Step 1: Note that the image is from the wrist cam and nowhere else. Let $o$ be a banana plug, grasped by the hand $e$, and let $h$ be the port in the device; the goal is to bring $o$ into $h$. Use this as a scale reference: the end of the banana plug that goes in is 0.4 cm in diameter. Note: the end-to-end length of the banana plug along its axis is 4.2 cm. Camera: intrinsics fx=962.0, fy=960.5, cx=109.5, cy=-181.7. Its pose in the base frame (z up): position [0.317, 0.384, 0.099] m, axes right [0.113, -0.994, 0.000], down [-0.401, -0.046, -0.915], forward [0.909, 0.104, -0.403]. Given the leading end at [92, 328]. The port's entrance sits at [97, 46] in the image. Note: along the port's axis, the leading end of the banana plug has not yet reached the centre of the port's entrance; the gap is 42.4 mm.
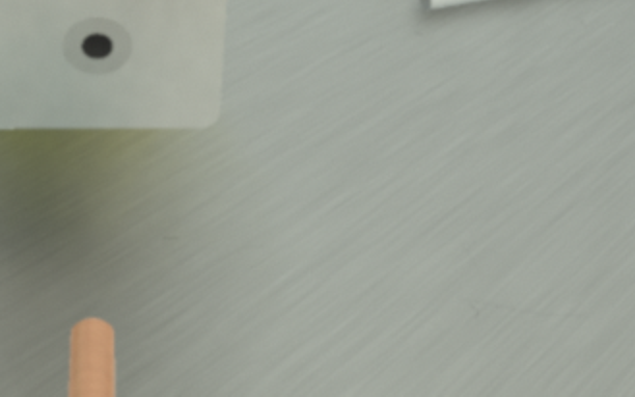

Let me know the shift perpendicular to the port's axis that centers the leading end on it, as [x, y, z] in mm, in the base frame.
[0.0, 0.0, 0.1]
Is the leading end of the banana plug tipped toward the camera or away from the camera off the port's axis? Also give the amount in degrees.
0.0 deg
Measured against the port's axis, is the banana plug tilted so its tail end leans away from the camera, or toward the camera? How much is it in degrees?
0.0 deg
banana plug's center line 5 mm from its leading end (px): [91, 378]
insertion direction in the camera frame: [0.00, -0.40, 0.92]
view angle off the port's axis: 37.1 deg
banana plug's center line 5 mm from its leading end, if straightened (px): [91, 378]
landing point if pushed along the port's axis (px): [97, 46]
